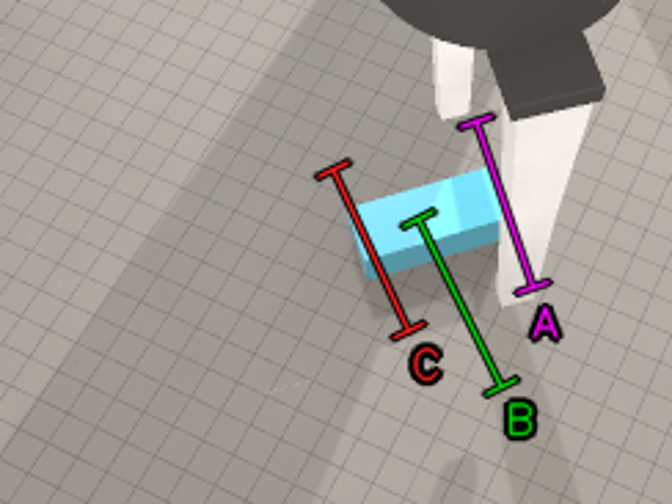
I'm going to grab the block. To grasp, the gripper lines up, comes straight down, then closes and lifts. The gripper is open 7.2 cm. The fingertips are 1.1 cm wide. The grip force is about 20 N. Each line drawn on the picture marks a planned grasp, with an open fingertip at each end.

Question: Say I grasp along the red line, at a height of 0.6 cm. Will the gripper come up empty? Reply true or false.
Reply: false
